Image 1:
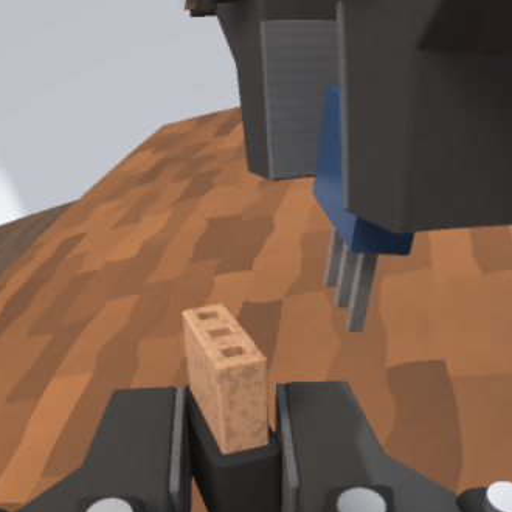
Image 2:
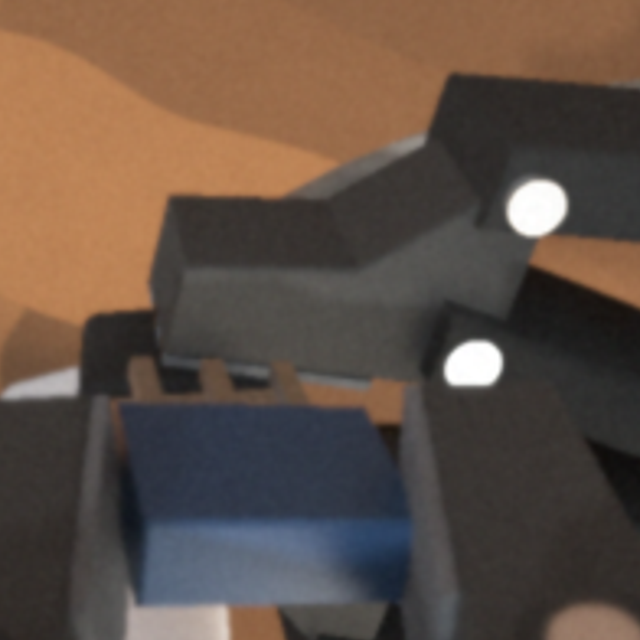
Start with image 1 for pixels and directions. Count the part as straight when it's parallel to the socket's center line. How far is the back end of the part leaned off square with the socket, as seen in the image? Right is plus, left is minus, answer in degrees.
6°
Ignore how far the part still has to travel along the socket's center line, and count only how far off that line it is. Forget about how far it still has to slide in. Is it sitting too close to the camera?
No
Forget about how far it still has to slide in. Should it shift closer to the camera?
Yes
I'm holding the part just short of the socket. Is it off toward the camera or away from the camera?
It's off away from the camera.
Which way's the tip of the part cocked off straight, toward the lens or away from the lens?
Away
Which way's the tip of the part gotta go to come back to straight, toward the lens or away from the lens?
Toward
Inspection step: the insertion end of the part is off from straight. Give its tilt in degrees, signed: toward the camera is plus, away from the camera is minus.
-6°
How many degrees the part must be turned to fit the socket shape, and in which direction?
10° counterclockwise
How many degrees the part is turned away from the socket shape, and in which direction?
10° clockwise
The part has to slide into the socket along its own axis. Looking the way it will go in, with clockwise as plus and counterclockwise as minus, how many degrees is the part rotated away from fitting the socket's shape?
+10°
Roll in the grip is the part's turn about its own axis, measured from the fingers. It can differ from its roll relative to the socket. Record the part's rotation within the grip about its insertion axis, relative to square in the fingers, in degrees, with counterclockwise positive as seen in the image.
-10°
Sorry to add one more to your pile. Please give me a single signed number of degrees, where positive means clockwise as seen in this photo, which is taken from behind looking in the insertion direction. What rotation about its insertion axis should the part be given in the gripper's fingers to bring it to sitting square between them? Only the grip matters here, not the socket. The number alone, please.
-10
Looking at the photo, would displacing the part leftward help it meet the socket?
Yes
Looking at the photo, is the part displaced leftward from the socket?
No
